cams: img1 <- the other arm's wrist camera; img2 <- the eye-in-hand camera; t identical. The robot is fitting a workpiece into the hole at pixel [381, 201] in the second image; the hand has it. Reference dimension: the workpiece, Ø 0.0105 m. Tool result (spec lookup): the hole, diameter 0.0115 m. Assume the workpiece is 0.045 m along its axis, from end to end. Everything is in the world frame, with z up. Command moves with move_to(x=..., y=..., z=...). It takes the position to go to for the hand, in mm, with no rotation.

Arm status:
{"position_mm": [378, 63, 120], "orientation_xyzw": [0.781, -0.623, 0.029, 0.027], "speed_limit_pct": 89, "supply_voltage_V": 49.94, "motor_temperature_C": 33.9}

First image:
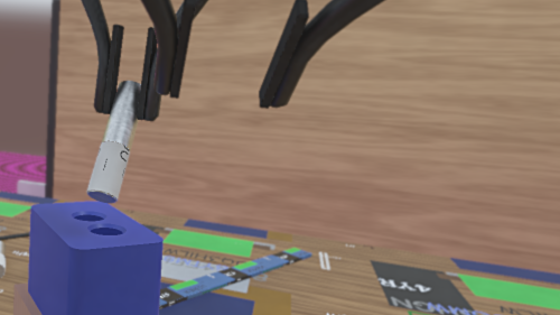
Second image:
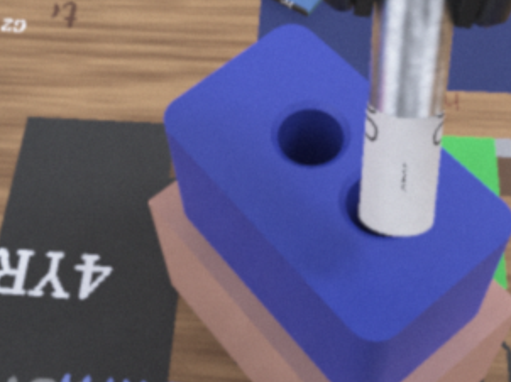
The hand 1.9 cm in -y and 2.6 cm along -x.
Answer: move_to(x=352, y=44, z=120)
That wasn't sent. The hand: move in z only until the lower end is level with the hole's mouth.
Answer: move_to(x=378, y=63, z=106)
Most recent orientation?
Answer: [0.781, -0.623, 0.029, 0.027]
